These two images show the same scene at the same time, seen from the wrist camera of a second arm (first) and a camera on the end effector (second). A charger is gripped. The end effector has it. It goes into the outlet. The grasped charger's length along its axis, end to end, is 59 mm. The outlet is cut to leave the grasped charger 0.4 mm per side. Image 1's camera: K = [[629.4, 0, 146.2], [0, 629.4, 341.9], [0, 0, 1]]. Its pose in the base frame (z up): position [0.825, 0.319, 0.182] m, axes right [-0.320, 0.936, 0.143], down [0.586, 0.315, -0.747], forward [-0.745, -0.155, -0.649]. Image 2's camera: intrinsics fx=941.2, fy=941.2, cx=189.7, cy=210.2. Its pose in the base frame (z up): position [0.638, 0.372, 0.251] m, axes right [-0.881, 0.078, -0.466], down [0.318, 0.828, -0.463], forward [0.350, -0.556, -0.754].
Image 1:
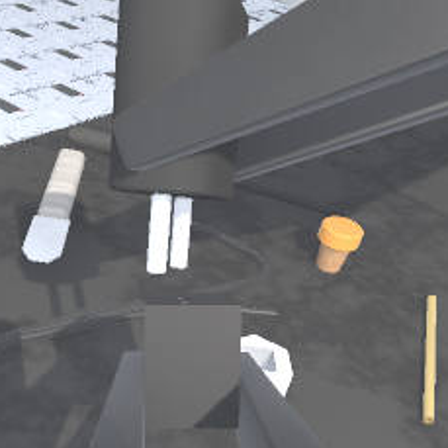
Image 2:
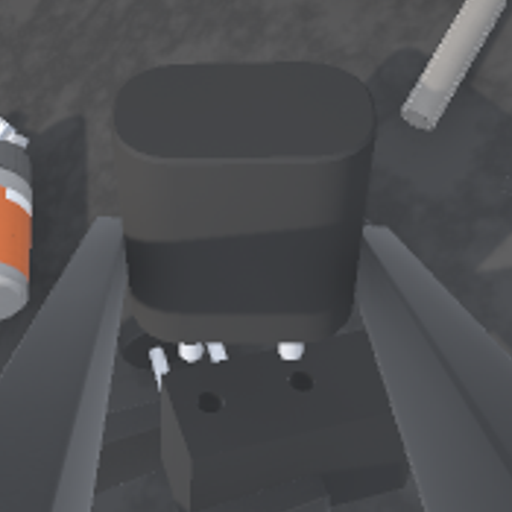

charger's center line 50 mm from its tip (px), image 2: (242, 155)
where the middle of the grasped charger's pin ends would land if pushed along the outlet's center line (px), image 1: (167, 300)
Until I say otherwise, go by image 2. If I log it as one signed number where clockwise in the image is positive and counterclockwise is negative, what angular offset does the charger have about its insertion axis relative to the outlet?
17.6°
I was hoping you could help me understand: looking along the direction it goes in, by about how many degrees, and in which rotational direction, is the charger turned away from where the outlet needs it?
17.6° clockwise
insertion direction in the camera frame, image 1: [0.00, 0.99, 0.14]
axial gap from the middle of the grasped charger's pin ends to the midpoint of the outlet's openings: 7 mm
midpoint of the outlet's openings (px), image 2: (256, 391)
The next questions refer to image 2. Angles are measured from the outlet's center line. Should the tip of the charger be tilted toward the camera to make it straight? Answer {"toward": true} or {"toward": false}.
{"toward": true}
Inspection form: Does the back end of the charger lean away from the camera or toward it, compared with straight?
The back end leans 5.2° toward the camera.
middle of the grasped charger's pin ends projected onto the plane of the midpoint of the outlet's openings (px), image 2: (239, 378)
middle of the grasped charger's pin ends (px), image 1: (167, 270)
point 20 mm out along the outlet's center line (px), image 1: (184, 217)
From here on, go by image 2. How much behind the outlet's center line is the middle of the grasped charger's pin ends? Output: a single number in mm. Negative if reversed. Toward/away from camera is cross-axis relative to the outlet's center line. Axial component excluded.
3
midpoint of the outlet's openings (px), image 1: (183, 300)
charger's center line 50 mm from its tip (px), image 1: (185, 47)
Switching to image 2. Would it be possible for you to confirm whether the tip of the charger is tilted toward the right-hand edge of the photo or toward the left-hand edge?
It is tilted toward the right-hand edge.
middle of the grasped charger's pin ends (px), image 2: (240, 353)
